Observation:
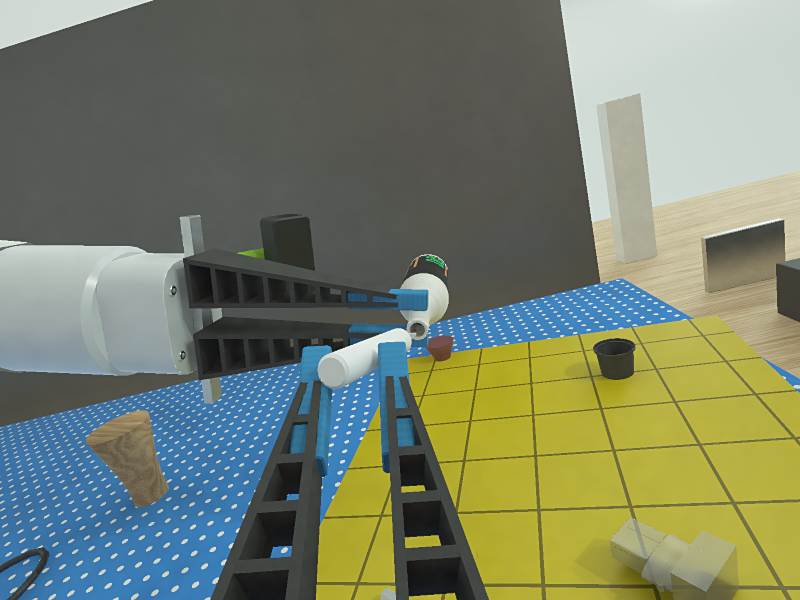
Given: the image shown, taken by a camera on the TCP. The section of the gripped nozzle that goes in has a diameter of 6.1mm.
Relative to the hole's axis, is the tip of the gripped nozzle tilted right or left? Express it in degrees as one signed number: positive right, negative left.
16
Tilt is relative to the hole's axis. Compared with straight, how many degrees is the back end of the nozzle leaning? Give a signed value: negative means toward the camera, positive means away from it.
-7°
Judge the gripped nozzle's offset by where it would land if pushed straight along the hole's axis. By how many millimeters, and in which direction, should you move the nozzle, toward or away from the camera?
3 mm away from the camera
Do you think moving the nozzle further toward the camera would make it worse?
Yes
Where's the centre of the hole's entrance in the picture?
(417, 330)
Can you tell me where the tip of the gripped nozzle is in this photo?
(415, 334)
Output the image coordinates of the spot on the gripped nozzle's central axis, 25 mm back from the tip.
(394, 343)
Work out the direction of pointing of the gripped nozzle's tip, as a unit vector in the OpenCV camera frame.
[0.35, -0.08, 0.93]
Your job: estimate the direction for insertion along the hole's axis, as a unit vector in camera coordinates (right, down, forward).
[0.10, -0.26, 0.96]
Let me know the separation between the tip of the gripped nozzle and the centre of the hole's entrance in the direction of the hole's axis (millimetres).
15
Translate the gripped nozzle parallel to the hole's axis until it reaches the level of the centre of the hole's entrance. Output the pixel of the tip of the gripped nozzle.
(417, 323)
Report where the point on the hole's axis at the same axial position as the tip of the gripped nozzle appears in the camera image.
(415, 341)
